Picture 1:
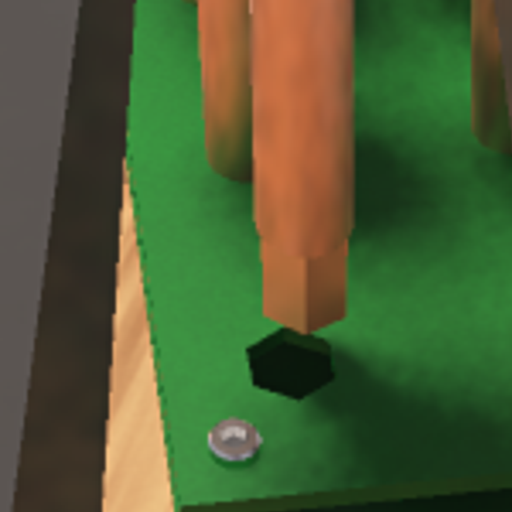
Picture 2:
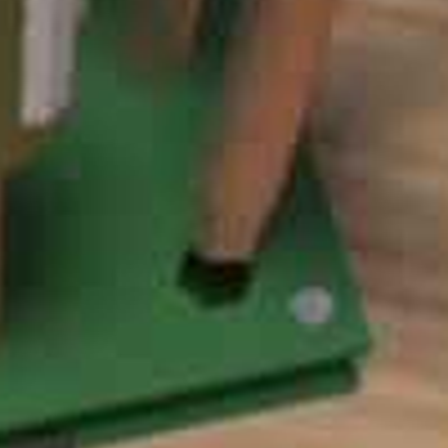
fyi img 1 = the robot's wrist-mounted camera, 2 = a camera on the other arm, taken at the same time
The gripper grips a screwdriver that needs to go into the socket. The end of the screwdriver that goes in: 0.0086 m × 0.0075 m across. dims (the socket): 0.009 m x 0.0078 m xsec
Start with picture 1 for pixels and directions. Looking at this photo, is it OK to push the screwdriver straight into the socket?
No. Tilt the screwdriver's top 4 degrees farther from the camera, pivoting on its lower end. Turn it 8 degrees counterclockwise, as seen from its top. Move the screwdriver 1 mm left. Then slide it straight in.
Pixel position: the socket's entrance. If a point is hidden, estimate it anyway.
(291, 362)
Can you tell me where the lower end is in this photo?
(304, 301)
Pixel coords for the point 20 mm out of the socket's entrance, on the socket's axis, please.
(284, 192)
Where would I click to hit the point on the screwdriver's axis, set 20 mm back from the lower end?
(303, 135)
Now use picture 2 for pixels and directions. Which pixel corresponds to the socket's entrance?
(215, 274)
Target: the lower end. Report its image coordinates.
(222, 230)
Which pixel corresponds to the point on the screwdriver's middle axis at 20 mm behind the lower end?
(251, 135)
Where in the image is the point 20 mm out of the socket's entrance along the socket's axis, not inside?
(231, 188)
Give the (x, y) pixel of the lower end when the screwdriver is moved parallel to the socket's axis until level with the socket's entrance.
(216, 262)
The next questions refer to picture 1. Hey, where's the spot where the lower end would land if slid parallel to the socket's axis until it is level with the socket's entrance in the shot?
(307, 365)
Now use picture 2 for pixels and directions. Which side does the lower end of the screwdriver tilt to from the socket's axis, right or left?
Left
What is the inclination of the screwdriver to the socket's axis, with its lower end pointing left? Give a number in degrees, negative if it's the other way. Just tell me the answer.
+3
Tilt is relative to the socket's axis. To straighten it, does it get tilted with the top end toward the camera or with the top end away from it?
Top toward
